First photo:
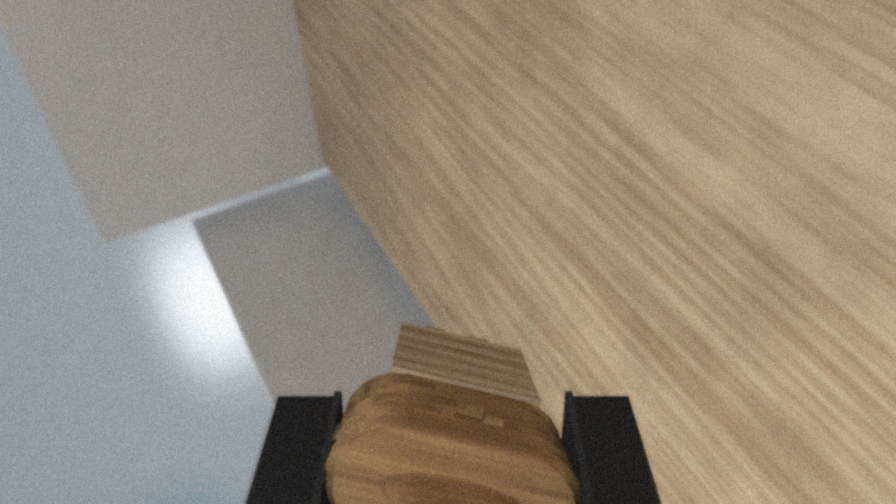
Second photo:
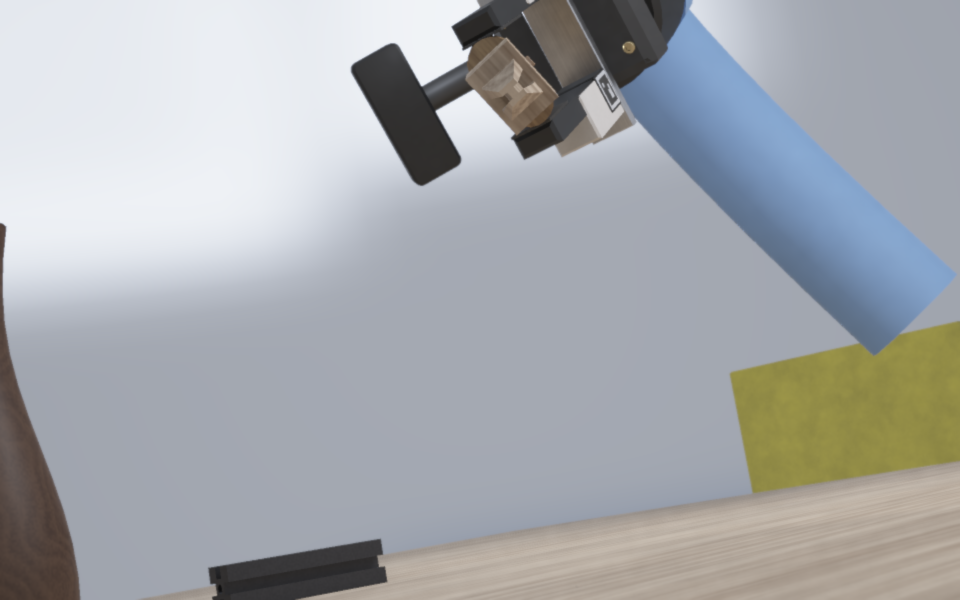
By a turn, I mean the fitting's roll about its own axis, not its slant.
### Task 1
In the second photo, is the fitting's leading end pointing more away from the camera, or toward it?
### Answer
Toward
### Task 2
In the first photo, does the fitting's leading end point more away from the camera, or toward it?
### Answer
Away
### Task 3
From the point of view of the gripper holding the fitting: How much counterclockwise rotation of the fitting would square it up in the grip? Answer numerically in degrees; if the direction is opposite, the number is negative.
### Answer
+14
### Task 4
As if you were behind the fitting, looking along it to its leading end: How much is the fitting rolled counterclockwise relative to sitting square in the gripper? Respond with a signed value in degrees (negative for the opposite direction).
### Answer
-14
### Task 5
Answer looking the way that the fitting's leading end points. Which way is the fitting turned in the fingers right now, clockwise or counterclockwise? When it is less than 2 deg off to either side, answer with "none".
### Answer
Clockwise
